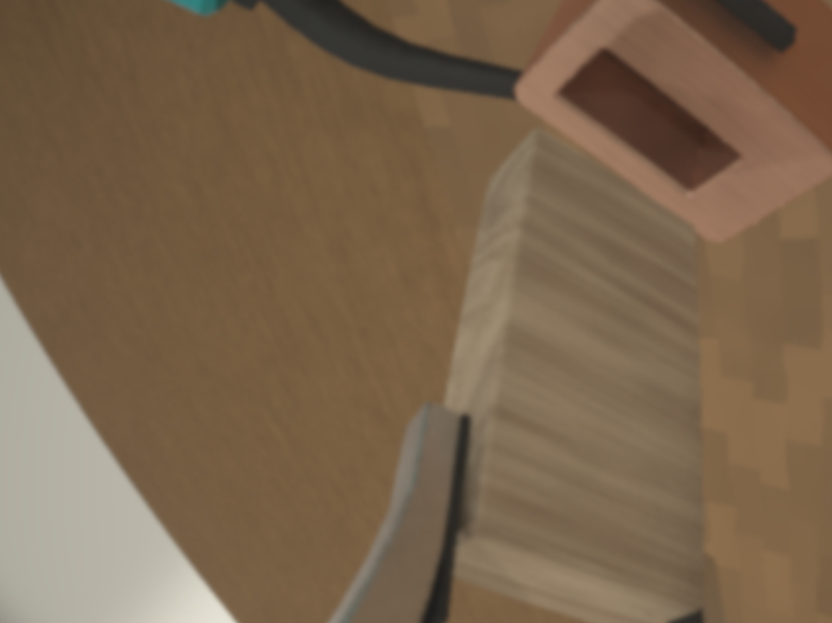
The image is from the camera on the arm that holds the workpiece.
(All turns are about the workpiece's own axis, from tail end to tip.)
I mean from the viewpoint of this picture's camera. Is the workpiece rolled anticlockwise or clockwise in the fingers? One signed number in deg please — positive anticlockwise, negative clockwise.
0
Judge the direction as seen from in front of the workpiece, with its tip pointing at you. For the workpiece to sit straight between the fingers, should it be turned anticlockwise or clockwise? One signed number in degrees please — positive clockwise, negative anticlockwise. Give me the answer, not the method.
0
